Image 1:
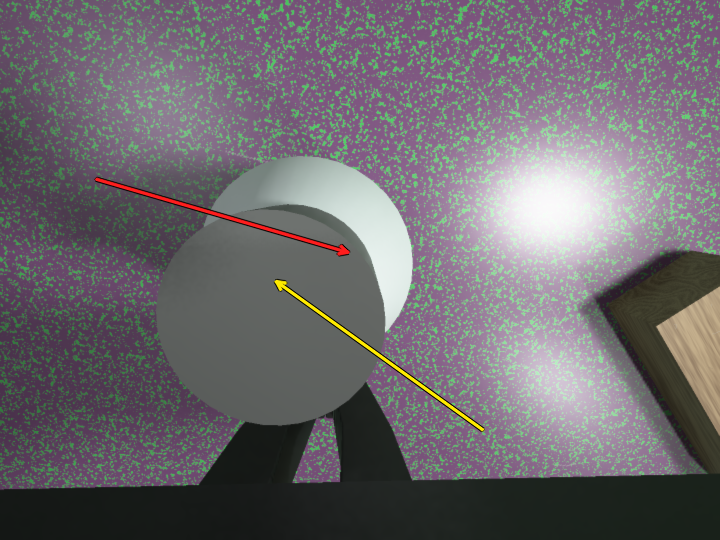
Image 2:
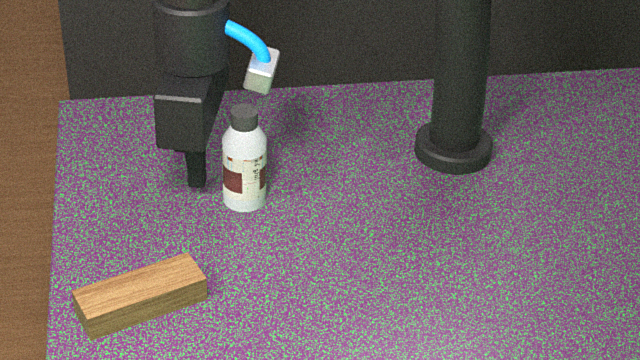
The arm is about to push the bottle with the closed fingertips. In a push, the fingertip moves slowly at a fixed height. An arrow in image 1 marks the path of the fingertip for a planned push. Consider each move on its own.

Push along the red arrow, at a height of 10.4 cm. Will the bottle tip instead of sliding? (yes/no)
yes

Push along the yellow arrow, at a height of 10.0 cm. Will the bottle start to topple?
Yes
